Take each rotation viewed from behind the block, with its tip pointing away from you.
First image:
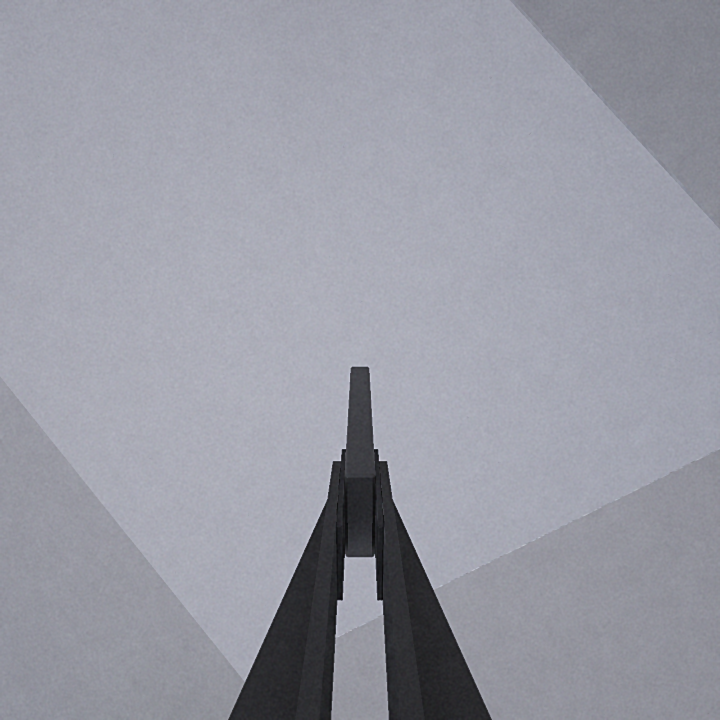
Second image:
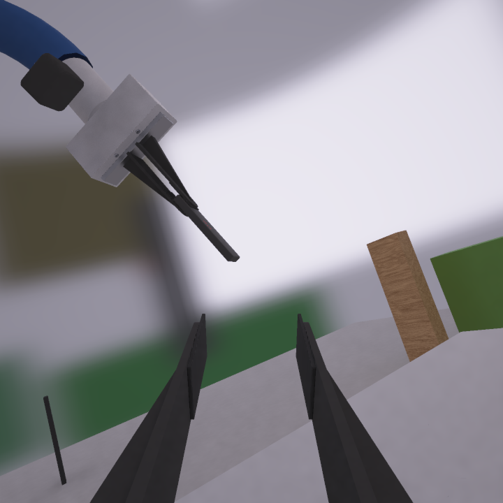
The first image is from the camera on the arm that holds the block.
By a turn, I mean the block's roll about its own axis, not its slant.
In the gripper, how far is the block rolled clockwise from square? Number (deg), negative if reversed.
0
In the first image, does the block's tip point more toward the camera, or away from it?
away
